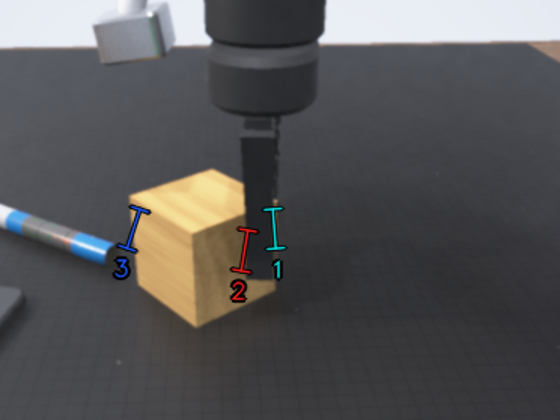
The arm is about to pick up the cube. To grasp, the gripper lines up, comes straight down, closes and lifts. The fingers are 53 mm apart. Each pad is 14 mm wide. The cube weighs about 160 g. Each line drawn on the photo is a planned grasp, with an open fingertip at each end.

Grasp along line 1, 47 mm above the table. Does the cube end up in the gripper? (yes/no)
no
